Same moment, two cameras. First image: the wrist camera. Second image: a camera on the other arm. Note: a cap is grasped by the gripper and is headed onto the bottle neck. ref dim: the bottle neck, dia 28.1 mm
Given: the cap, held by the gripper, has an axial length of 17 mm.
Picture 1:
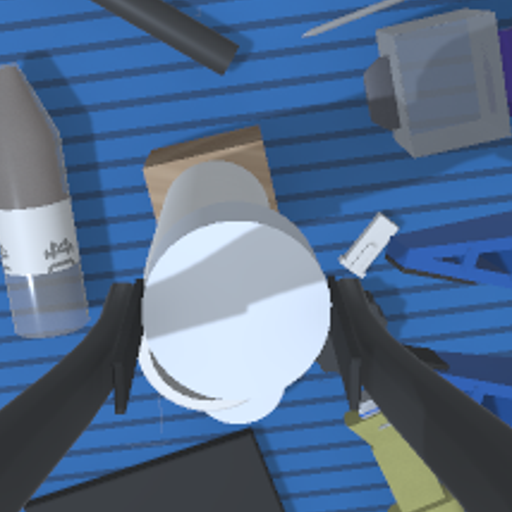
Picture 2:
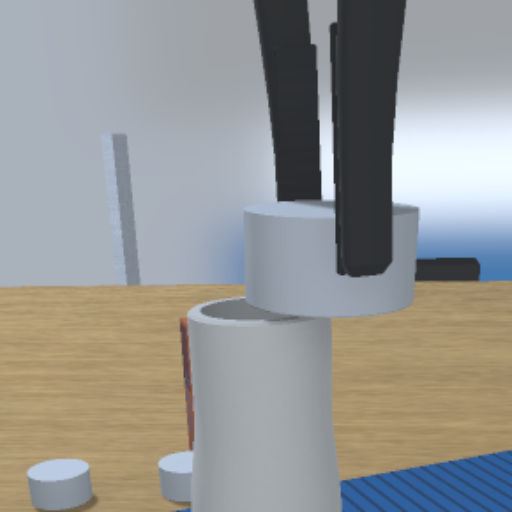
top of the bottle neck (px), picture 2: x=259, y=308
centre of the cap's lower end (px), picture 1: x=233, y=285
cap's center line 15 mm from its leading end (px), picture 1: x=236, y=310
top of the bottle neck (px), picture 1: x=209, y=346
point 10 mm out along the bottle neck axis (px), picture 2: x=257, y=254
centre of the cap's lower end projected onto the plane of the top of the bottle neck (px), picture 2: x=328, y=307
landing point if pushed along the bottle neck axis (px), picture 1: x=233, y=283
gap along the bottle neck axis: 1 mm
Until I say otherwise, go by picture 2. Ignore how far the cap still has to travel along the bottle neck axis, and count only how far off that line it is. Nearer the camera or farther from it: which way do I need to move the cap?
Farther from it.
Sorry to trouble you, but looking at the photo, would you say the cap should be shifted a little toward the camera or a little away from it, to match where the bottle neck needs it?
away
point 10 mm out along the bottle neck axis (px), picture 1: x=207, y=366
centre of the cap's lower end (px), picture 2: x=328, y=299
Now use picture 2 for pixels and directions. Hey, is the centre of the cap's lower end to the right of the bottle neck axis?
yes
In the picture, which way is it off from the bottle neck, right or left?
right
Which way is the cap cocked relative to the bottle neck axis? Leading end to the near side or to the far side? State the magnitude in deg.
far side, 1.2°
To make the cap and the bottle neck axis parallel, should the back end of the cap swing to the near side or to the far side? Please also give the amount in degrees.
far side, 1.2°
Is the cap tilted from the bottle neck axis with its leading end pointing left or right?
left
